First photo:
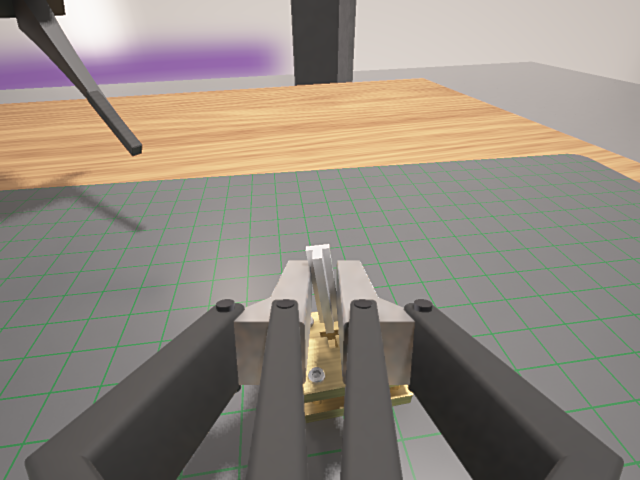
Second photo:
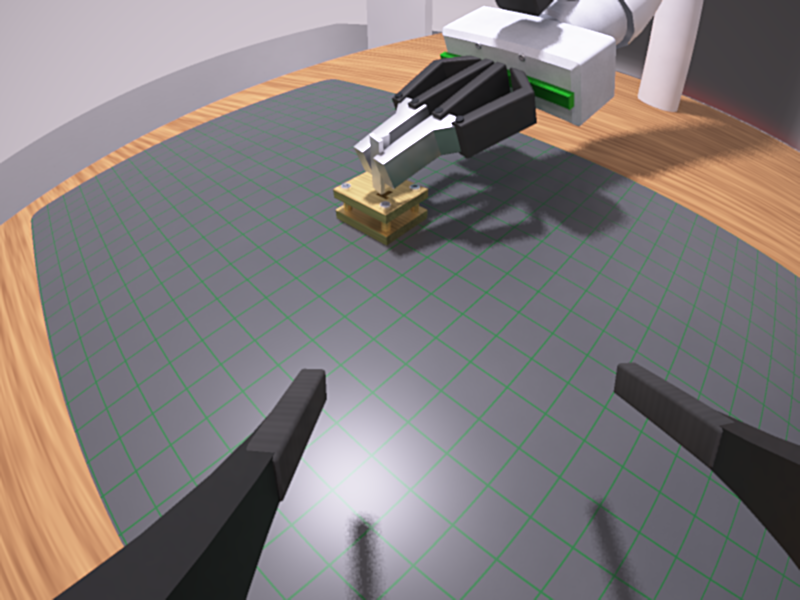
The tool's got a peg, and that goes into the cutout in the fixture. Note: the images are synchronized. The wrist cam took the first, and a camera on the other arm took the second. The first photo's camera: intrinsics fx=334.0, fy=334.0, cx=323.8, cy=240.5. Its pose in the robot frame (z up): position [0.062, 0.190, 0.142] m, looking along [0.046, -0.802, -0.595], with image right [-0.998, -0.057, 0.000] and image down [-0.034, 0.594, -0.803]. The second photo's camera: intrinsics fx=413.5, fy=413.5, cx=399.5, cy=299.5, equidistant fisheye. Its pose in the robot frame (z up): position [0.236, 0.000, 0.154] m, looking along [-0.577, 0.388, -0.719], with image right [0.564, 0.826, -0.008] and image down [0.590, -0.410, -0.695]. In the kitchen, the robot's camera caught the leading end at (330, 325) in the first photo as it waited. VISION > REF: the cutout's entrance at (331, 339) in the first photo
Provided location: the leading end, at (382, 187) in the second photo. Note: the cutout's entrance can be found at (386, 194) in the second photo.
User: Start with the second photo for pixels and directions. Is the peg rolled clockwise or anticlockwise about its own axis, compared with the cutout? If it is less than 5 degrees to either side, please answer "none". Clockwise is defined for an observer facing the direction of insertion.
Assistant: clockwise
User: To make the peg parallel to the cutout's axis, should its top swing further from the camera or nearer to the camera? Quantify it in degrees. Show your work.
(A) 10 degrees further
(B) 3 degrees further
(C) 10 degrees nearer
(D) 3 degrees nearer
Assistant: If it were straight, the peg would be seen about 60° from end-on
It's seen about 50° from end-on
Its top leans 60 - 50 = 10° nearer to the camera, so its leading end points further from the camera
Answer: A
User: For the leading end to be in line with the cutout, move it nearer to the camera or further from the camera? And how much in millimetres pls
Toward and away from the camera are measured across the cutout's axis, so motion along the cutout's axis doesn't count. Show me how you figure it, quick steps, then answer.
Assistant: The second photo: leading end at (382, 187), cutout at (386, 194)
The first photo: leading end at (330, 325), cutout at (331, 339)
Let g be the gap along the axis, d the offset away from the second photo's camera, and s the offset to the right in the second photo
s ≈ -1.6 mm
In the second photo it looks 3.6 mm out along the axis: 0.85 g + 0.52 d = 3.6
In the first photo it looks -0.8 mm across the axis (right is positive): 0.84 d - 0.54 s = -0.8
Solving: g = 5.4 mm, d = -2.0 mm
Answer: further, 2.0 mm
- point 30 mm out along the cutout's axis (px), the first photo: (333, 284)
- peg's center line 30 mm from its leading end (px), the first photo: (319, 263)
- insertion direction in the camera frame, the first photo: [0.00, 0.80, 0.60]
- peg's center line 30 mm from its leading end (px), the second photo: (381, 143)
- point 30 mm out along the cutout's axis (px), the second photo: (384, 146)
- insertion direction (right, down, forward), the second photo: [0.01, 0.70, 0.72]
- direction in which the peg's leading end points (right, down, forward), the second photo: [0.00, 0.57, 0.82]
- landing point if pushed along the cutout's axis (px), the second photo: (383, 196)
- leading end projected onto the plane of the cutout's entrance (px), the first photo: (329, 333)
